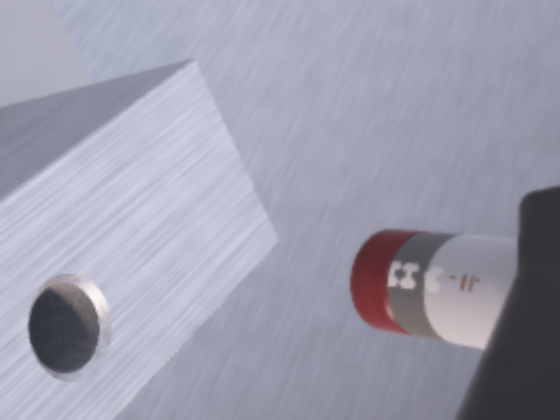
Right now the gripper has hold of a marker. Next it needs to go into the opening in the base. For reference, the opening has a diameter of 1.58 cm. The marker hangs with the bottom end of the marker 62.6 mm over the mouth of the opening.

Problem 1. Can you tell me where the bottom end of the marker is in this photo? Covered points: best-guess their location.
(385, 278)

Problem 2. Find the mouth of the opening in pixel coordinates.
(71, 327)

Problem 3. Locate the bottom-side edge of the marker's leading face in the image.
(385, 322)

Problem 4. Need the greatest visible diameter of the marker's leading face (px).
88

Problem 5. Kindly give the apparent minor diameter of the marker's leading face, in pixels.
66

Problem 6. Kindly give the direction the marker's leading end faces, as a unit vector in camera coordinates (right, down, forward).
[-0.67, -0.04, 0.74]

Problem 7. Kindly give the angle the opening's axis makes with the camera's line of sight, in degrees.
43

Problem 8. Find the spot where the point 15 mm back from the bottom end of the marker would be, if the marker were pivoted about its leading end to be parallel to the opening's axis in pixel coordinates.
(472, 268)

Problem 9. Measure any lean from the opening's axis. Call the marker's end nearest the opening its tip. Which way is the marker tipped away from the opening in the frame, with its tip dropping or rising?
rising

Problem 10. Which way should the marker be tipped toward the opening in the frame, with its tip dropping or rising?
dropping

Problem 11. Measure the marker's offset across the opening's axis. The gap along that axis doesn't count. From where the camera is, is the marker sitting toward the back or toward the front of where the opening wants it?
back

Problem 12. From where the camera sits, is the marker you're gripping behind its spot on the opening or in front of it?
Behind

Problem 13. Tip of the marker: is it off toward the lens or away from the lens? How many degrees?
Away from the lens, 17°
